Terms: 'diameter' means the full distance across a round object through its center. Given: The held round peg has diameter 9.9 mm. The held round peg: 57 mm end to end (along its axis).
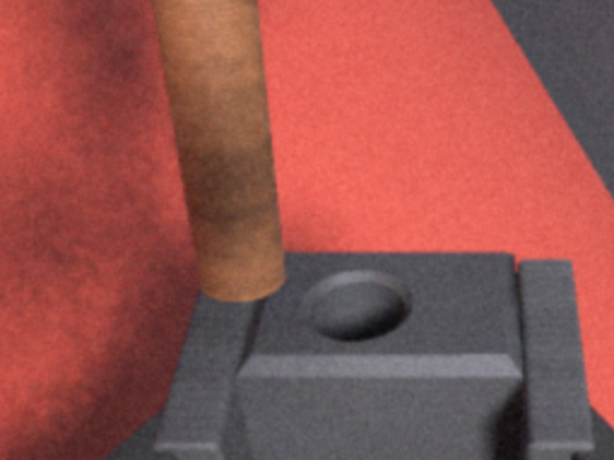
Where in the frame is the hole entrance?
[357, 304]
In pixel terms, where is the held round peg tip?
[242, 277]
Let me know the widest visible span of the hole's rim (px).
96 px
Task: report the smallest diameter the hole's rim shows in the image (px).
60 px
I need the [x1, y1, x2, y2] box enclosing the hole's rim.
[309, 275, 404, 335]
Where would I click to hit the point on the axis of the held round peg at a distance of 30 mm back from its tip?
[207, 19]
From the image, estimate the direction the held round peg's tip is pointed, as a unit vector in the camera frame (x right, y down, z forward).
[-0.02, 0.83, 0.55]
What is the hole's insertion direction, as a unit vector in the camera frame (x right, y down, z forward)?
[0.01, 0.78, 0.63]
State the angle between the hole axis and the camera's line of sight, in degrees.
51.3°
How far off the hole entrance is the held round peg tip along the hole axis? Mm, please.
10 mm
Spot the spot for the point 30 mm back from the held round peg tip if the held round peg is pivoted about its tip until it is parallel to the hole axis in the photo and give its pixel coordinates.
[192, 28]
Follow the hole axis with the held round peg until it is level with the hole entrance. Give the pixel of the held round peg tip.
[255, 342]
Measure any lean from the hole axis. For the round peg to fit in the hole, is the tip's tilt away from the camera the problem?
No
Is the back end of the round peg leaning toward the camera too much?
No
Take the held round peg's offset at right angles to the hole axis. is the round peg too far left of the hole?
yes
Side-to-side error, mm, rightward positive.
-13 mm
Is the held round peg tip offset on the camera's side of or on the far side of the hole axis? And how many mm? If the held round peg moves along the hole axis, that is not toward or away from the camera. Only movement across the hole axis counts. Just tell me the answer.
Camera's side, 5 mm
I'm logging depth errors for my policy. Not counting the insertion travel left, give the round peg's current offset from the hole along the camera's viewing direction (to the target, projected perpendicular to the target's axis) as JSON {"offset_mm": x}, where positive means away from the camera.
{"offset_mm": -5}
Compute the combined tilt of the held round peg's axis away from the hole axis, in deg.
5.3°
